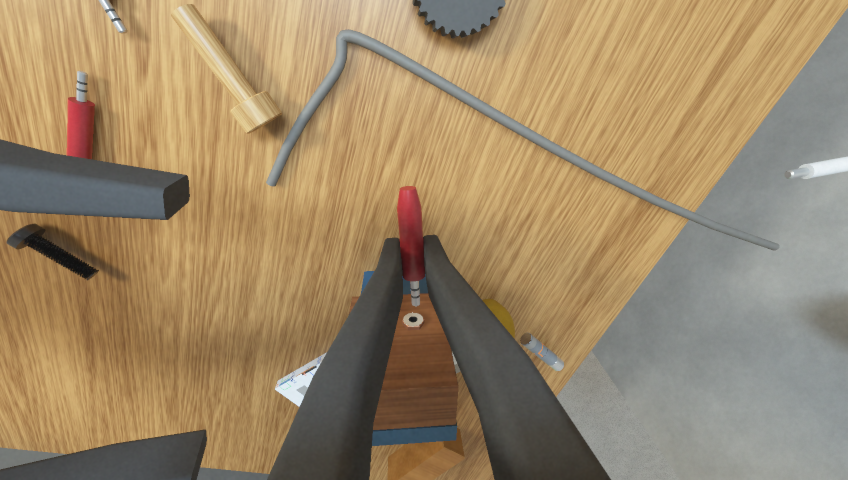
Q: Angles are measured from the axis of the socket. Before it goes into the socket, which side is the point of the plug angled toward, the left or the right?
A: It's angled toward the right.
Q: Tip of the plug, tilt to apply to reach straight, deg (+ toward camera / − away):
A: -3°
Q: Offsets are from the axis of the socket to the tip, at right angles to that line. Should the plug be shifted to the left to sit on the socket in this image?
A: Yes
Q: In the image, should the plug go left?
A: Yes
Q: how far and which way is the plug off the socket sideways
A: 1 mm right
